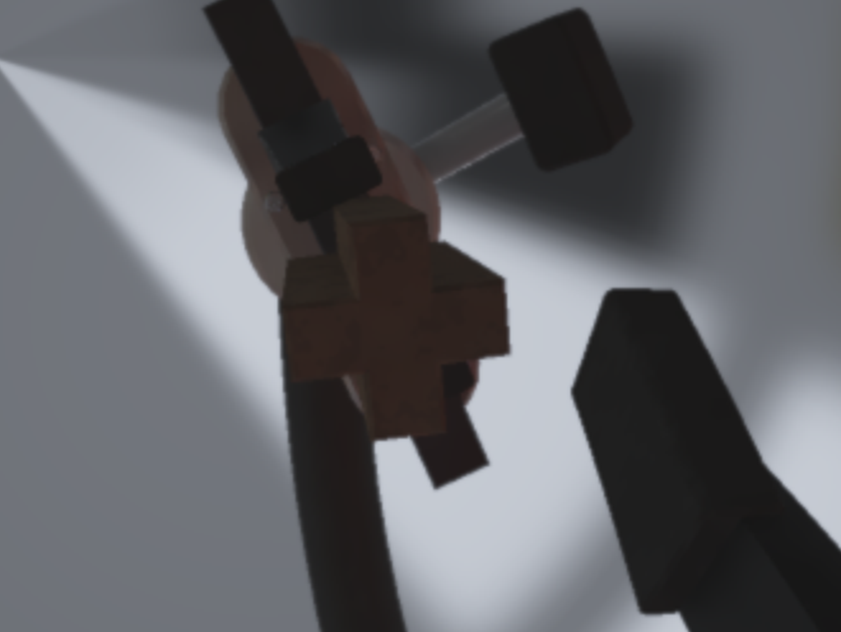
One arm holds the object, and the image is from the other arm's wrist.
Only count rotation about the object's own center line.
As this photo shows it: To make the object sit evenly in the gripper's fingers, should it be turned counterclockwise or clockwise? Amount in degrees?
Counterclockwise, 19°
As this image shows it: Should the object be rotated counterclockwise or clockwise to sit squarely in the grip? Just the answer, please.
Counterclockwise
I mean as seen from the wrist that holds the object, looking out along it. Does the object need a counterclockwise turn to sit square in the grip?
No
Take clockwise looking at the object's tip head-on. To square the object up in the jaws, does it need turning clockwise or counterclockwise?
Counterclockwise
